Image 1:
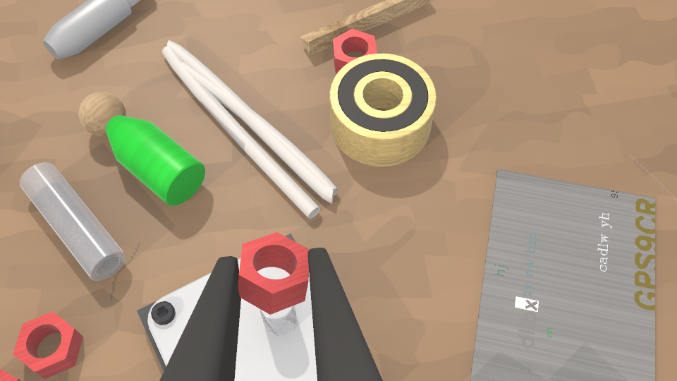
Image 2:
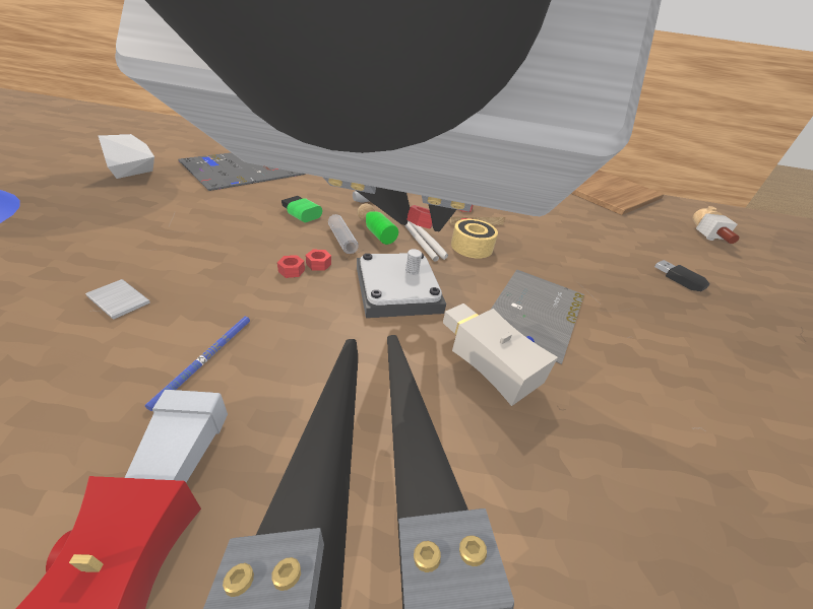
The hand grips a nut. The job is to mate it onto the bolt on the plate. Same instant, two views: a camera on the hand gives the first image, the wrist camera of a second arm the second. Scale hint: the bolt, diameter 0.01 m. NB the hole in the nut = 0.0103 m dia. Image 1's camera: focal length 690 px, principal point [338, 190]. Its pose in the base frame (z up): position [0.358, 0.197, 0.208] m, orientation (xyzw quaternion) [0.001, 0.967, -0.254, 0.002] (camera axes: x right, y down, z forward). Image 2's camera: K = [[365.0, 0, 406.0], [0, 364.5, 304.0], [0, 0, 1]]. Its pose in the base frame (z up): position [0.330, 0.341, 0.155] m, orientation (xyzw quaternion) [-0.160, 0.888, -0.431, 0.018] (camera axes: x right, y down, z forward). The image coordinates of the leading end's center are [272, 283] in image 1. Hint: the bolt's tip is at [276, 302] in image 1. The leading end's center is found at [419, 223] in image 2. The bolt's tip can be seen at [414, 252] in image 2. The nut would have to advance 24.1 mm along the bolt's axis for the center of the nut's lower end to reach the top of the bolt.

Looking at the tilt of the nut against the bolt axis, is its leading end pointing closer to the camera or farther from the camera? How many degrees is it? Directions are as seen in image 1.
13.1 degrees closer

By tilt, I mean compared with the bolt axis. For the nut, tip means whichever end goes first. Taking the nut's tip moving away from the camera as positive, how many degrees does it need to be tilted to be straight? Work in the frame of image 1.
13.1°

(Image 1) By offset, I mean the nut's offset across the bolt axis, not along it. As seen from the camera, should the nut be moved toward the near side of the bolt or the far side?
far

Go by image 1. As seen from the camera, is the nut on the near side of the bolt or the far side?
near

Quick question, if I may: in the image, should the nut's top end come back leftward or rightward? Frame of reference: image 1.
It should come back 11.8° leftward.
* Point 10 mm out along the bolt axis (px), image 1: [272, 289]
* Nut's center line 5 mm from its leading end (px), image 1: [273, 270]
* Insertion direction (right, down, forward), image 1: [0.00, 0.49, 0.87]
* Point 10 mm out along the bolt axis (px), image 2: [416, 239]
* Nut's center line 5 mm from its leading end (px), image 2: [422, 215]
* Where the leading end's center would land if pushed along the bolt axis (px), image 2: [415, 255]
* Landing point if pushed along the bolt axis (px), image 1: [280, 316]

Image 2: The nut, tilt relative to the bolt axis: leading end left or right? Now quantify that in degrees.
11.2 degrees left

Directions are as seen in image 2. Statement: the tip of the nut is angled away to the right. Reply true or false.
false
